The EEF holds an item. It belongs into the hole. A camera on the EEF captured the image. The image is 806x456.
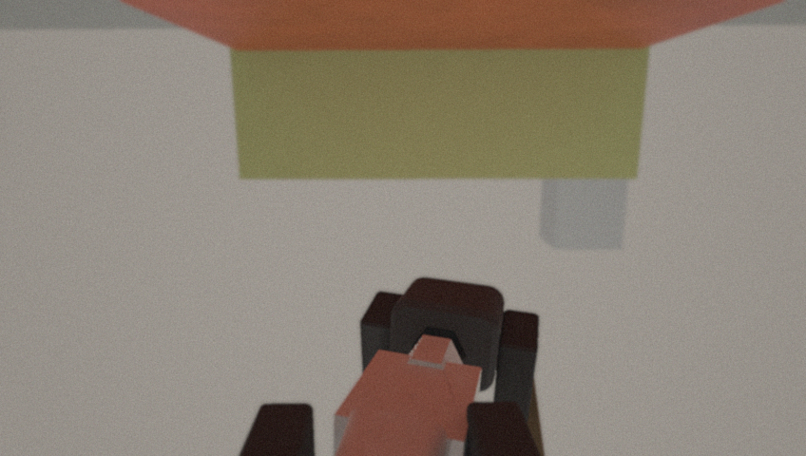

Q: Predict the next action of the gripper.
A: It's lined up and straight, so slide it straight in.

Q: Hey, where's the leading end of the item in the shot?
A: (435, 357)

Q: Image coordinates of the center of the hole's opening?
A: (438, 350)

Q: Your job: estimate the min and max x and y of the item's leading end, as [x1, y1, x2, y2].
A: [412, 335, 460, 379]

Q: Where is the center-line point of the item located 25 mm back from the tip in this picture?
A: (401, 436)

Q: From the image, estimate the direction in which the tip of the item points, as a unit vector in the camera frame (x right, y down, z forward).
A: [0.25, -0.22, 0.94]

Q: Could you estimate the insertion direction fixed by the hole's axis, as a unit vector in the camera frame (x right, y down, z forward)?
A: [0.25, -0.23, 0.94]

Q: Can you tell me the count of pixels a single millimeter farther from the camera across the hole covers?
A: 4.5

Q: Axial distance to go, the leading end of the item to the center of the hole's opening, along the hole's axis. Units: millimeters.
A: 3.2 mm

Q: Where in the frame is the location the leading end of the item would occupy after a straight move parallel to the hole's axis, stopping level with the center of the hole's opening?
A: (439, 350)

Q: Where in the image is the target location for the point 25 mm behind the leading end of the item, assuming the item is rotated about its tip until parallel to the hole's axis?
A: (402, 436)

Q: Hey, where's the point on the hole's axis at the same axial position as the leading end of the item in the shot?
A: (435, 358)
